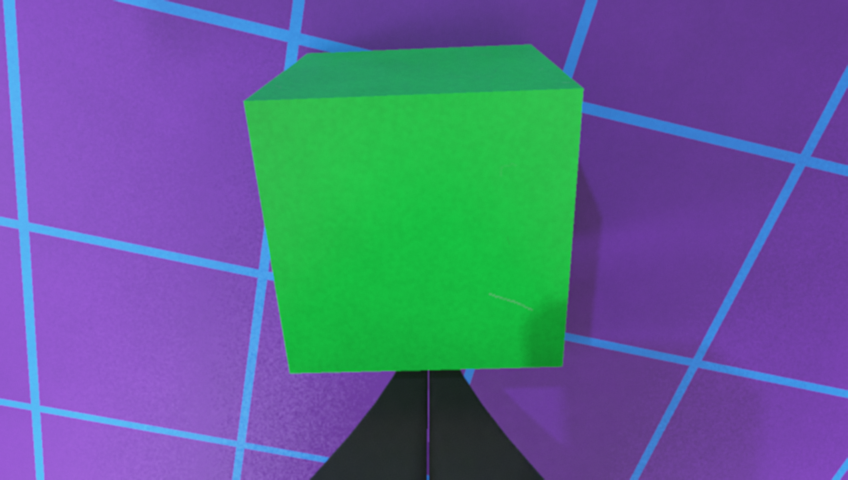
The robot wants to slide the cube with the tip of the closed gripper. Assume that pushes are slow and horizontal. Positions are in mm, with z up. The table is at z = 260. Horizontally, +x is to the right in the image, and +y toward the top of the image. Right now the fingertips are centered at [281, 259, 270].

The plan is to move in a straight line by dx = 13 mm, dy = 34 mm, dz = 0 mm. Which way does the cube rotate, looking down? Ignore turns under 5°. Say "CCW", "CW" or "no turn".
CCW
